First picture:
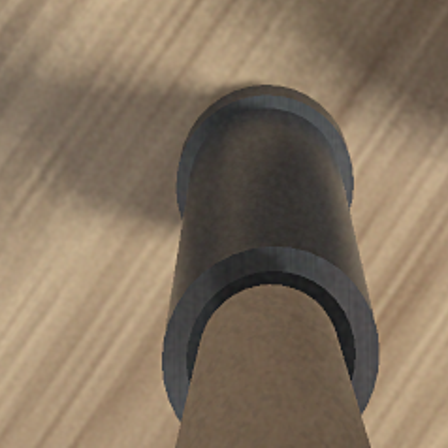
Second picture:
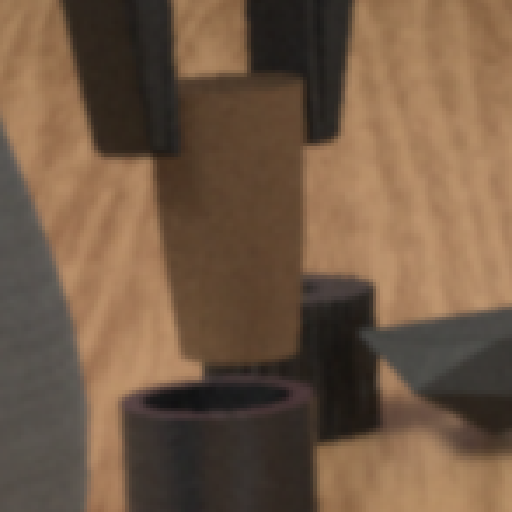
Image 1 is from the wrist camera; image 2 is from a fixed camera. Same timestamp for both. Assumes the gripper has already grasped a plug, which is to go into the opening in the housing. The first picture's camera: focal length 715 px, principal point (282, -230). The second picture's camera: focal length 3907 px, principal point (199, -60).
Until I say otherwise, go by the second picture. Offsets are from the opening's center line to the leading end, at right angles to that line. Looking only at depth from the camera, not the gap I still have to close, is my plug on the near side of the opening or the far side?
It's on the near side.
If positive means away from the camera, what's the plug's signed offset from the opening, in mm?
-4 mm
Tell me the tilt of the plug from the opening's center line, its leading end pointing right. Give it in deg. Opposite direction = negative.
0
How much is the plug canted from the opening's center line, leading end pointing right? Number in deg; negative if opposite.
0
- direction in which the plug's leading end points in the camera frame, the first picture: [-0.04, 0.02, 1.00]
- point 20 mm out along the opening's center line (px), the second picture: (207, 234)
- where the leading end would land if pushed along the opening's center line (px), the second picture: (241, 402)
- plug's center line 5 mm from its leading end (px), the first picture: (270, 398)
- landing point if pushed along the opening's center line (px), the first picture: (267, 311)
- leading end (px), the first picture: (268, 356)
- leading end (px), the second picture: (238, 352)
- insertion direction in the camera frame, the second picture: [0.05, 0.99, 0.09]
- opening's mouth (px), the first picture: (271, 357)
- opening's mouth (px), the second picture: (216, 397)
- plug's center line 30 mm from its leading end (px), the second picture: (225, 106)
